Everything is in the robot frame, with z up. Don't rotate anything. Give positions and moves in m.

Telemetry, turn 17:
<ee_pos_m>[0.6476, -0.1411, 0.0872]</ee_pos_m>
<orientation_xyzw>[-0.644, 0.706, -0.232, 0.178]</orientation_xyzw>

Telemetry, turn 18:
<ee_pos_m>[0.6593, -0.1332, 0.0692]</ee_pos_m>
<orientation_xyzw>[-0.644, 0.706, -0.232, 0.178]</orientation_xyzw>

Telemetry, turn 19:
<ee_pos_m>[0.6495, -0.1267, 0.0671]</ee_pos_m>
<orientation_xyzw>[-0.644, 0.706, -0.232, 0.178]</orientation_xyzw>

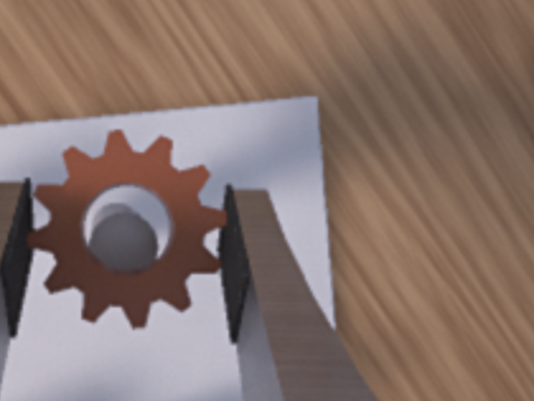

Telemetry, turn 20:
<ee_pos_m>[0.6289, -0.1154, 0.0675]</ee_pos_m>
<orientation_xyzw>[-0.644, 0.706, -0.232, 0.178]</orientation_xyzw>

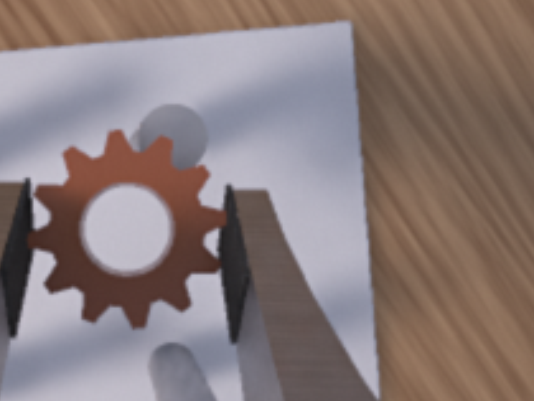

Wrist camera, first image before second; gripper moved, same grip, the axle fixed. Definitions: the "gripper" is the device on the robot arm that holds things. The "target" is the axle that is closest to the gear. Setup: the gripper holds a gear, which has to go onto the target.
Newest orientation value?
[-0.644, 0.706, -0.232, 0.178]

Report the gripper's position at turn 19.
[0.6495, -0.1267, 0.0671]

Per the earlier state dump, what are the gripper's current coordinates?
[0.6289, -0.1154, 0.0675]

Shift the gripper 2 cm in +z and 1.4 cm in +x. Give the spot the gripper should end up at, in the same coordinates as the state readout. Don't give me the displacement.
[0.6429, -0.1154, 0.0875]
